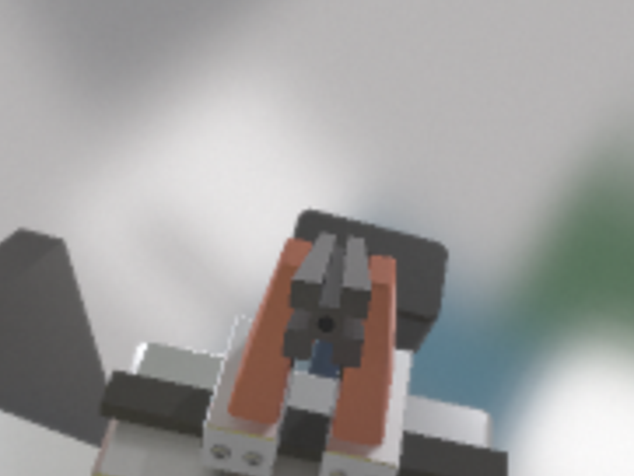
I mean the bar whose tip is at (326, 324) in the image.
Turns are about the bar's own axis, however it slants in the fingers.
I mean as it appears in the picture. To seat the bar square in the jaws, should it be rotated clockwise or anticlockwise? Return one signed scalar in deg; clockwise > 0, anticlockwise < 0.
3.2

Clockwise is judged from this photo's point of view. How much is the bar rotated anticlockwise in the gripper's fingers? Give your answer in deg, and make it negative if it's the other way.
3.2

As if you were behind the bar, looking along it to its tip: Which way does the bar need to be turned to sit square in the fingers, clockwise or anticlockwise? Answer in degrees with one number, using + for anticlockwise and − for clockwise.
3.2
